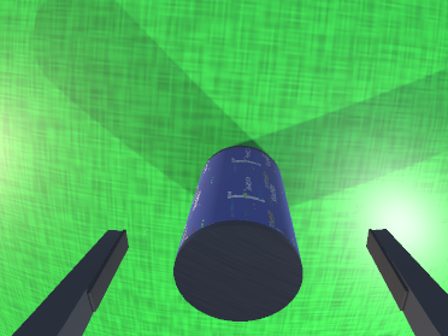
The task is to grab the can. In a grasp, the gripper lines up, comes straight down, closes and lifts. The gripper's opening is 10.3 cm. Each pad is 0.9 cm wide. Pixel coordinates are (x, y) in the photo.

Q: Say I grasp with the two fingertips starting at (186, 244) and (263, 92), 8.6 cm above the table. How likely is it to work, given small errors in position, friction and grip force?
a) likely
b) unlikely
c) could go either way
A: b
